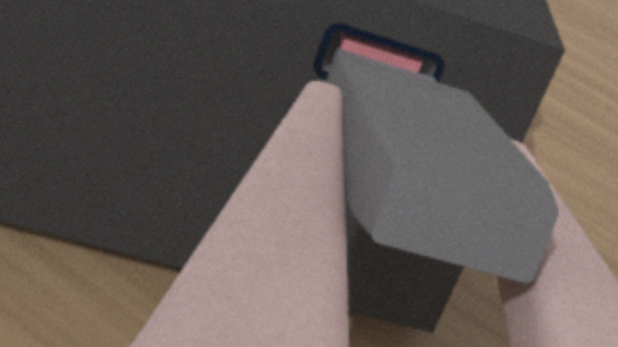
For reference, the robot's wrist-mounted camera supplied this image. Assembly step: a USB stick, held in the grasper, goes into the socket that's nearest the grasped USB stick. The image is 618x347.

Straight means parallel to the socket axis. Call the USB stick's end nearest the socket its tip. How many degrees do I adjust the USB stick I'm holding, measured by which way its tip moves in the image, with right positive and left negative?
6.5°
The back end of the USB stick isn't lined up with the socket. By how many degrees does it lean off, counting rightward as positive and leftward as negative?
+6.5°
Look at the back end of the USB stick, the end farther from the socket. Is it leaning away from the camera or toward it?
Toward it
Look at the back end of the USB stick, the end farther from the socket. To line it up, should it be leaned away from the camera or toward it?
Away
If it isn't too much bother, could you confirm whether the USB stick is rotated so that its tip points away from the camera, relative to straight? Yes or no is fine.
Yes
